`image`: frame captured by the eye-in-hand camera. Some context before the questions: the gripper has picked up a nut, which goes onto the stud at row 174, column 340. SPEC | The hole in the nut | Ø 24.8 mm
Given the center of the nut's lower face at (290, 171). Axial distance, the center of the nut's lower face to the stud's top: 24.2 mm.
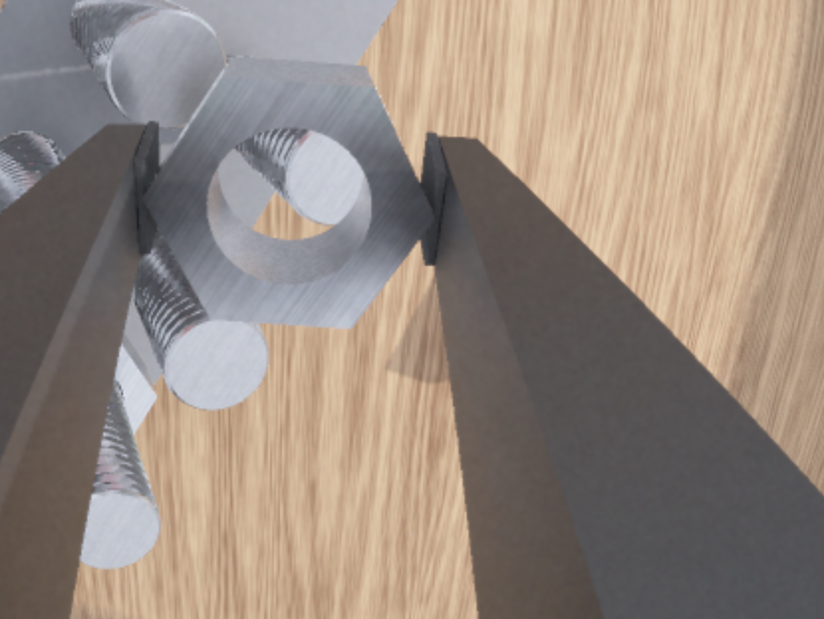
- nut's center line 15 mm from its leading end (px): (289, 197)
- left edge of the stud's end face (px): (290, 179)
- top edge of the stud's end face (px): (341, 122)
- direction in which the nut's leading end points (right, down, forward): [-0.01, -0.37, 0.93]
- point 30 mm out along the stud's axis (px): (401, 222)
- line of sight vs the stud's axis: 27°
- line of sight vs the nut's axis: 16°
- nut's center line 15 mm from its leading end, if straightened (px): (320, 198)
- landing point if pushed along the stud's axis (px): (252, 137)
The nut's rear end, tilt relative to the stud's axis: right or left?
left
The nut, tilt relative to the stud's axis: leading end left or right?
right
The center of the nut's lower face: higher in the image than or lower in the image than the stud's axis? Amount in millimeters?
9.4 mm higher
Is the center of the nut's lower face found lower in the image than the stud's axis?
no
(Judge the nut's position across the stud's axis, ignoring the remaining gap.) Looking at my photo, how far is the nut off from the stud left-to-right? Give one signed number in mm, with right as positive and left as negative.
-18.5 mm
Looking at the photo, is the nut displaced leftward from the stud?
Yes
